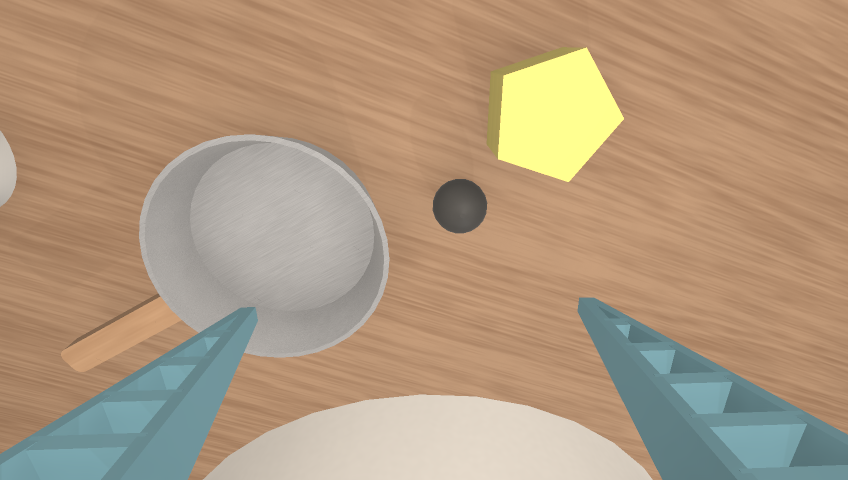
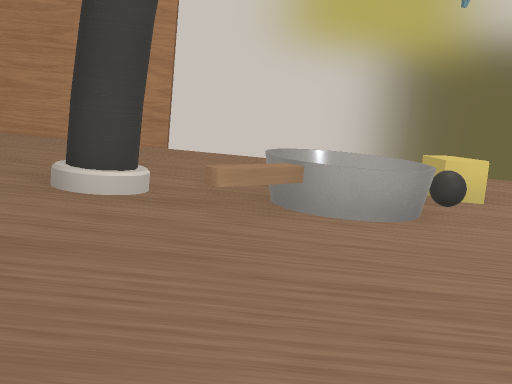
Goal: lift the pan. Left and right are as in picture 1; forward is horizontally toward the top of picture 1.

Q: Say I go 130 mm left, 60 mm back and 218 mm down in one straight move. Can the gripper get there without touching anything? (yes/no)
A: no
